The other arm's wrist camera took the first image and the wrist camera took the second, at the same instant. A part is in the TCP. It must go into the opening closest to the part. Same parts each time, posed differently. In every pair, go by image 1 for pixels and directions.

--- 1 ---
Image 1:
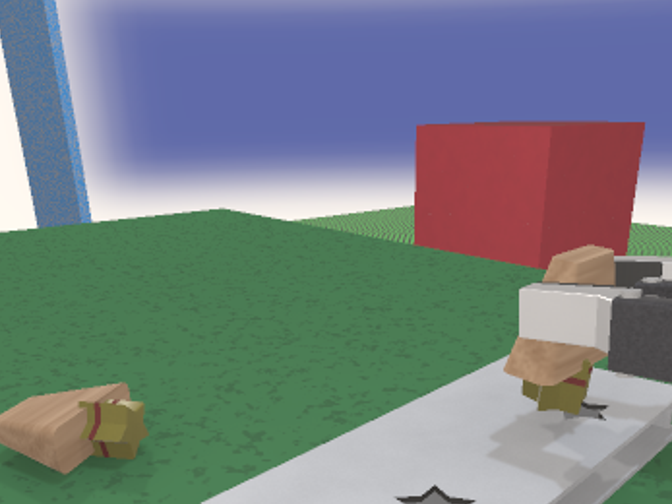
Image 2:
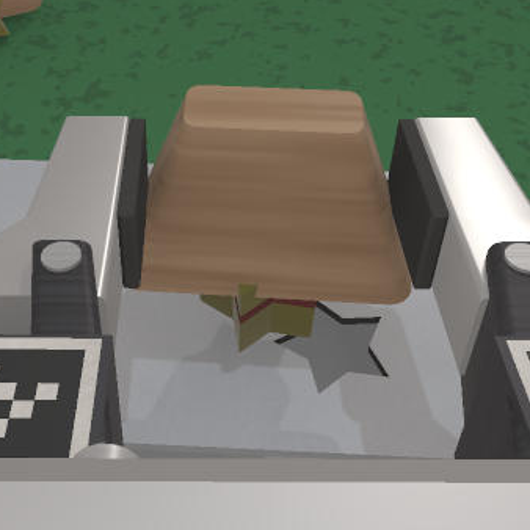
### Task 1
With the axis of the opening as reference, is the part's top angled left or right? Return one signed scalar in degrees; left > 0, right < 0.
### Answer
-5
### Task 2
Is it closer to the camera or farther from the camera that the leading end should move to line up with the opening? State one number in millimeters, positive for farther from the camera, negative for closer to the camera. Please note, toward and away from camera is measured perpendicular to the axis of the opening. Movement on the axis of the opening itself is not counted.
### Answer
12
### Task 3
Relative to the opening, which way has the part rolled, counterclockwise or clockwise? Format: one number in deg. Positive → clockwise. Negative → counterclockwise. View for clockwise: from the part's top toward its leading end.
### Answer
1
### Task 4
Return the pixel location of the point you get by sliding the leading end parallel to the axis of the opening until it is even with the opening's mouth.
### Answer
(552, 419)
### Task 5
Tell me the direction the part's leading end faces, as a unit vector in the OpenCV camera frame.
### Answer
[-0.05, 0.88, 0.48]
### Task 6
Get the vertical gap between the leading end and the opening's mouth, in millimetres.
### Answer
6

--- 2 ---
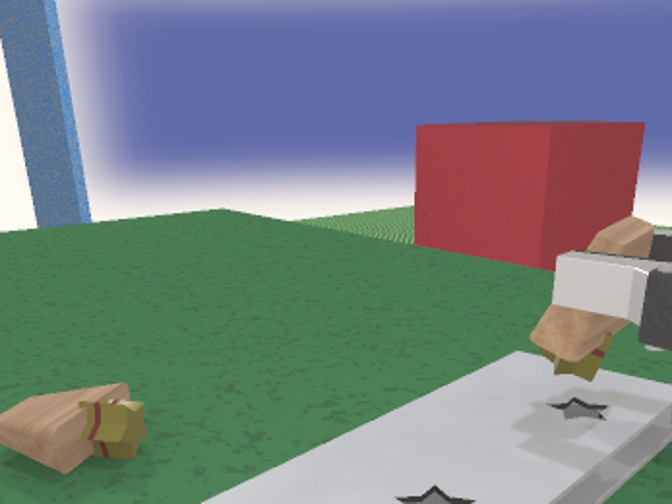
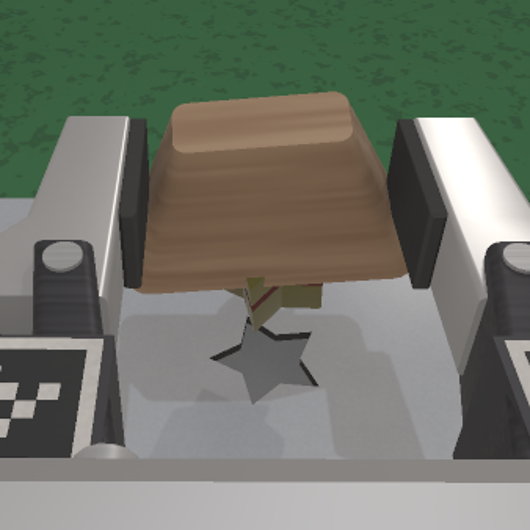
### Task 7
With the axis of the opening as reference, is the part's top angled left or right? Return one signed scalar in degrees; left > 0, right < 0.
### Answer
-14
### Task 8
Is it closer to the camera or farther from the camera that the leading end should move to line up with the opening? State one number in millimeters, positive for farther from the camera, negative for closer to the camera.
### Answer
-2
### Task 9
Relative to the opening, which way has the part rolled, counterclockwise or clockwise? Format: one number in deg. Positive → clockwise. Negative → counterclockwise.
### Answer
-1
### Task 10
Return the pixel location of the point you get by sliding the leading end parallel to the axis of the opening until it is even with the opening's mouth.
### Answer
(564, 405)
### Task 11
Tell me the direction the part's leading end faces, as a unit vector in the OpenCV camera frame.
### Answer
[-0.15, 0.75, 0.65]
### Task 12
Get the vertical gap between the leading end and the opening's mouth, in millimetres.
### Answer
15

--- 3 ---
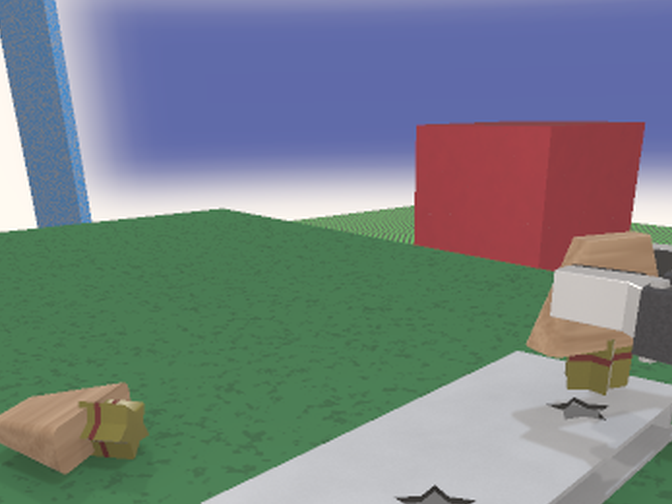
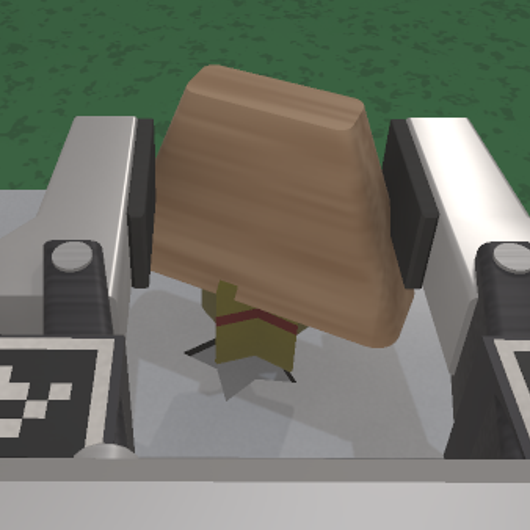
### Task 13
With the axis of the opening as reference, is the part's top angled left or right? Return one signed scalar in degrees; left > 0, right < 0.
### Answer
0
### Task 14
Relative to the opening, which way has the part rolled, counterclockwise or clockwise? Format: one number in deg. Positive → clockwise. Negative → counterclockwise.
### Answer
26
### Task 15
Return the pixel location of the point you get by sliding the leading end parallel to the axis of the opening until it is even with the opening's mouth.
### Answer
(589, 409)
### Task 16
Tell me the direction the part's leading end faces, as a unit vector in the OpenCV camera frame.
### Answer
[0.02, 0.91, 0.42]
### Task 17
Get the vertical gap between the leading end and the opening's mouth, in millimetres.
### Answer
9

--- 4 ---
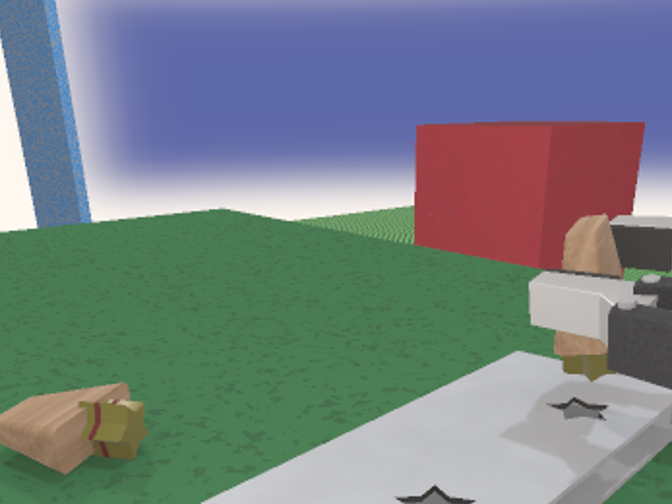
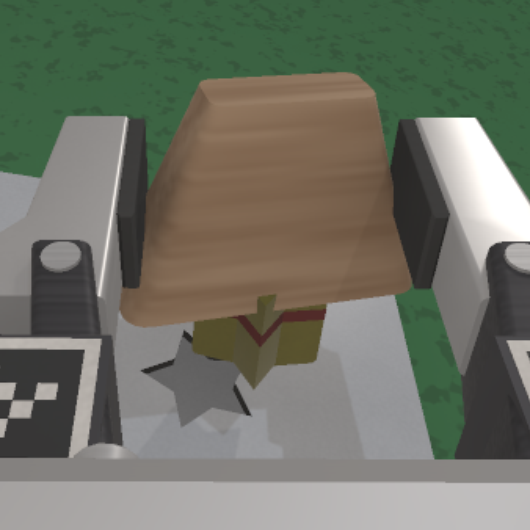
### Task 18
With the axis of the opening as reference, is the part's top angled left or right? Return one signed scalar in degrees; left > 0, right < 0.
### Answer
10
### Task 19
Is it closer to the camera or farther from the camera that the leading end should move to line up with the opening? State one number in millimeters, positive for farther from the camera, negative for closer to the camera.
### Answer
-5
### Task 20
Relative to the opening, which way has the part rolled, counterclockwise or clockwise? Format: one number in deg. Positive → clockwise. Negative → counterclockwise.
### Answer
-14
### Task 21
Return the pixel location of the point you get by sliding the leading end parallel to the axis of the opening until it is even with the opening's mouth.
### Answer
(592, 404)
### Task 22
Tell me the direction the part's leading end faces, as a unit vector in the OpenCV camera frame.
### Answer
[0.21, 0.88, 0.42]
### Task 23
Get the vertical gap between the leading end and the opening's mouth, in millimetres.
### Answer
13

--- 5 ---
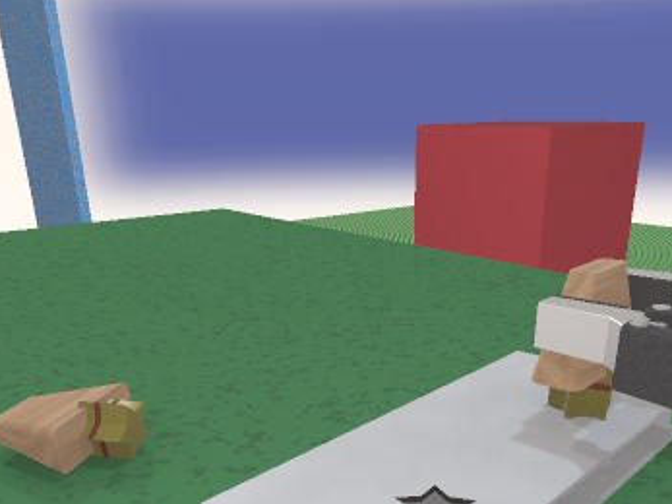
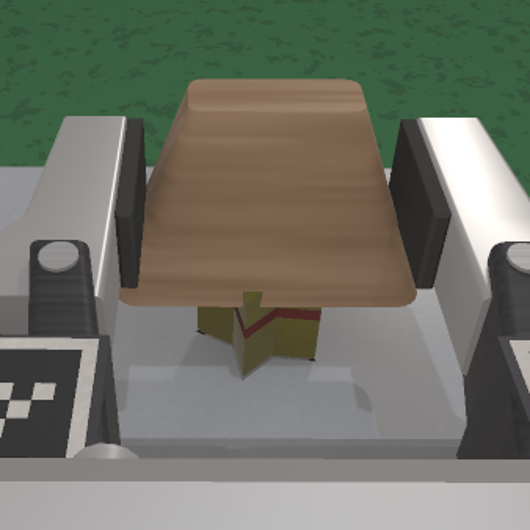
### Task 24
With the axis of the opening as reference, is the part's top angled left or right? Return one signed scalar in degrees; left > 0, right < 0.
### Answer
0
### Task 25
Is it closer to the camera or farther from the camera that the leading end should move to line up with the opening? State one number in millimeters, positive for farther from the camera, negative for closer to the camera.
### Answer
0
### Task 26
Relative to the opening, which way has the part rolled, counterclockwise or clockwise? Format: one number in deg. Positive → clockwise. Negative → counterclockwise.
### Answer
0
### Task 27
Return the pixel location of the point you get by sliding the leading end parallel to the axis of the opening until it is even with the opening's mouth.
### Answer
(580, 409)
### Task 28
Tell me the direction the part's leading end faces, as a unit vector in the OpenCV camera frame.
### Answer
[0.02, 0.91, 0.42]
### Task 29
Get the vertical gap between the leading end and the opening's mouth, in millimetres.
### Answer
0

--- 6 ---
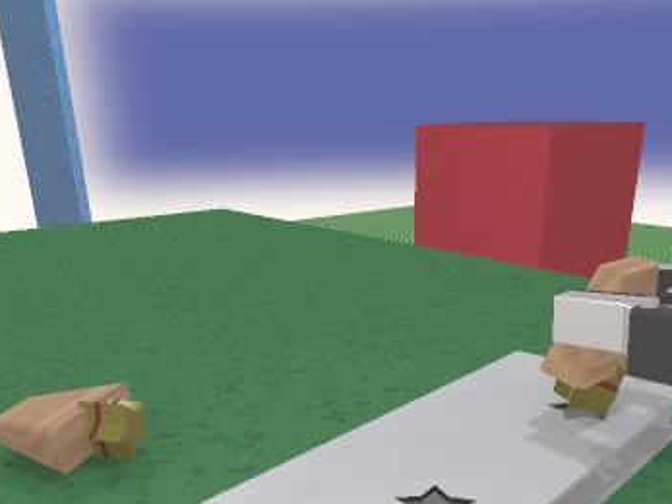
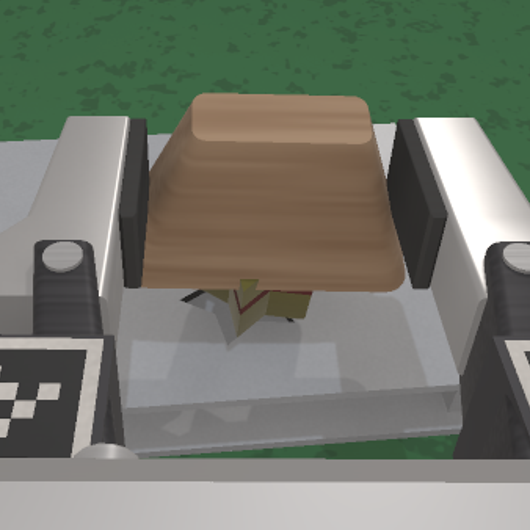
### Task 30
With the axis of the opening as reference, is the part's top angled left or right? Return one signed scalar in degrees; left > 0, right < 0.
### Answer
-10
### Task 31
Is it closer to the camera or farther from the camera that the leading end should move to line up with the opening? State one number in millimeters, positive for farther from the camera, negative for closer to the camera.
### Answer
-2
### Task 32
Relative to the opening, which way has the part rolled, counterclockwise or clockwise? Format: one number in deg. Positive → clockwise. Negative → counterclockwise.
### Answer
5
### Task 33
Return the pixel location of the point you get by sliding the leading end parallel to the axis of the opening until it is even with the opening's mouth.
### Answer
(583, 406)
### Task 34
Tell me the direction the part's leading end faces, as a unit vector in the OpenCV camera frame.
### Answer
[-0.12, 0.84, 0.52]
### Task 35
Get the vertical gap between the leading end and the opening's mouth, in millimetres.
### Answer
2
